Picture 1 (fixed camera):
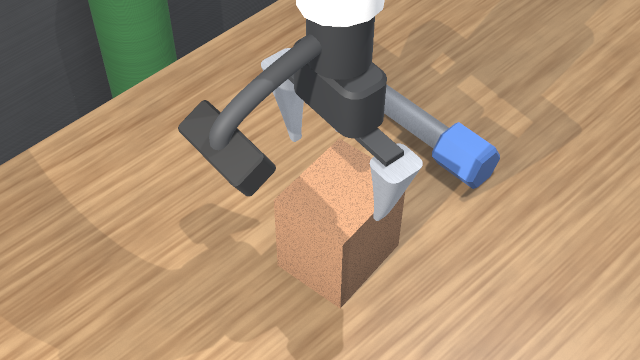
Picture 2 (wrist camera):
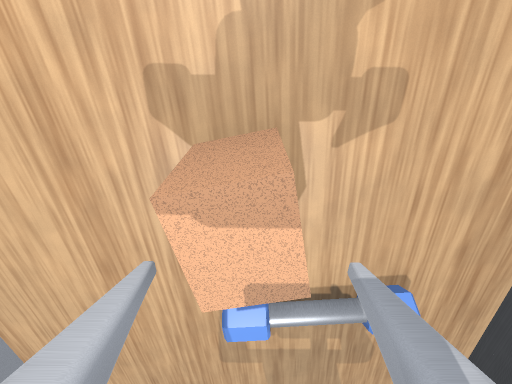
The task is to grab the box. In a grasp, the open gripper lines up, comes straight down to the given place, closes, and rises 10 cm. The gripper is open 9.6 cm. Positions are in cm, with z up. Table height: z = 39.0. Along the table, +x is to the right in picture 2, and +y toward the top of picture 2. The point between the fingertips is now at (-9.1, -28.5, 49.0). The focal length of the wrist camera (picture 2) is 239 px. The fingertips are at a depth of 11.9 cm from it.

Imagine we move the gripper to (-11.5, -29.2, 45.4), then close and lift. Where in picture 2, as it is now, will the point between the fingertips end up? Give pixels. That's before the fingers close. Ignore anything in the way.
(215, 234)

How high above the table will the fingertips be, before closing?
6.4 cm

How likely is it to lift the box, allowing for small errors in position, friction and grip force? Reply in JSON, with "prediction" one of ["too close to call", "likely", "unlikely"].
{"prediction": "unlikely"}

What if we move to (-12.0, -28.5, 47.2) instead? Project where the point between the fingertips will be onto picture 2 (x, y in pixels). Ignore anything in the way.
(200, 244)

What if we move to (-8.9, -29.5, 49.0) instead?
(255, 282)
